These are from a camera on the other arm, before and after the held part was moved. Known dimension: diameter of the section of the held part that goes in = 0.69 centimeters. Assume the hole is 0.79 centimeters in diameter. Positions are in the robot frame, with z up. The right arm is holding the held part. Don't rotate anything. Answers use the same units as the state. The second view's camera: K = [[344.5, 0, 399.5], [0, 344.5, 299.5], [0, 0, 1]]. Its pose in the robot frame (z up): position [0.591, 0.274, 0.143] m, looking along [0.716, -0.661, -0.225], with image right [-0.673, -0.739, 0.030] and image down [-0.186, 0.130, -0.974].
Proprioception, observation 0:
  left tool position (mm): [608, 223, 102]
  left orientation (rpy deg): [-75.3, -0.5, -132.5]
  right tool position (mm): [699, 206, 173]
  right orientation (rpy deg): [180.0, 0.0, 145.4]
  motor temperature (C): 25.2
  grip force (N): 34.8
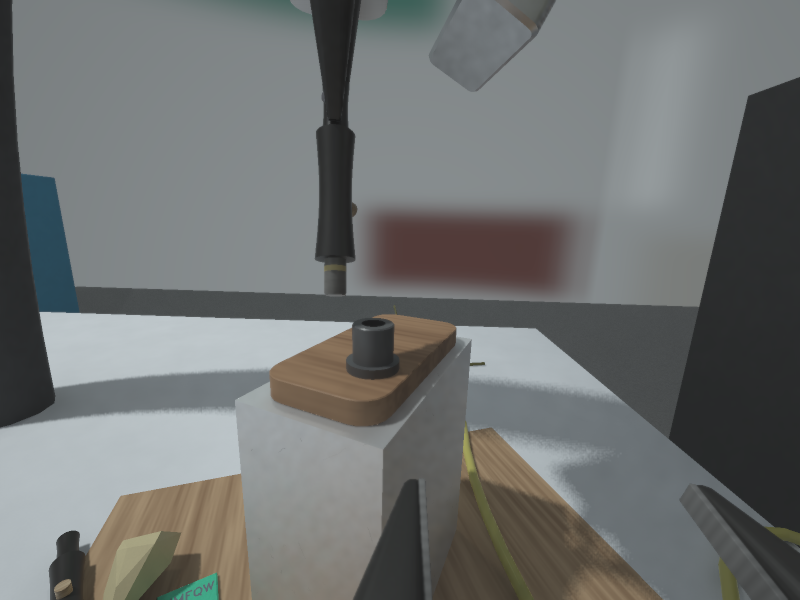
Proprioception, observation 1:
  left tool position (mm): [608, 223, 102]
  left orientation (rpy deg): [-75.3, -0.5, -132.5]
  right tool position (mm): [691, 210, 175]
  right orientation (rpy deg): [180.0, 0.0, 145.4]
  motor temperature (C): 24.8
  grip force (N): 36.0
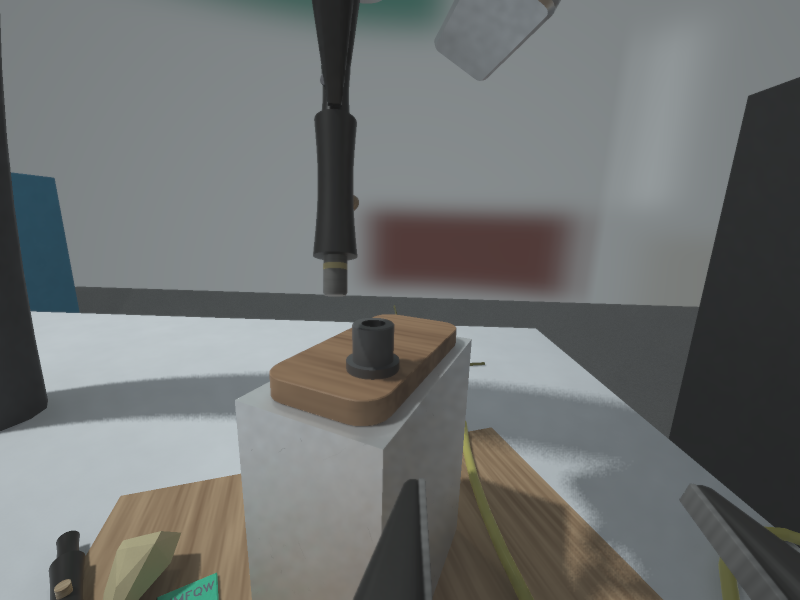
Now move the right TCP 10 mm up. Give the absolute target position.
[691, 210, 185]
